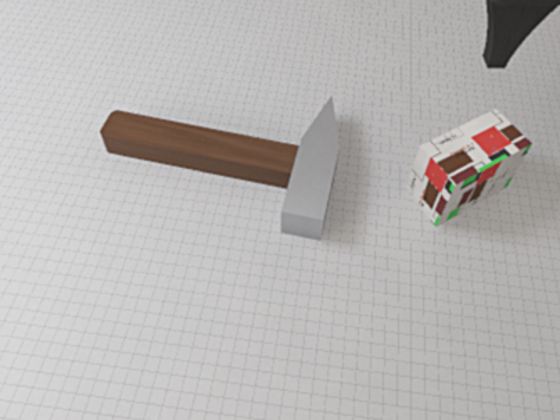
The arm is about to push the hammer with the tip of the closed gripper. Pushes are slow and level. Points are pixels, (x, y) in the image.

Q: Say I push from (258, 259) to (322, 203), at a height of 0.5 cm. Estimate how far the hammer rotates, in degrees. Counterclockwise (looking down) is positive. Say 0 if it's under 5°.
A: 26
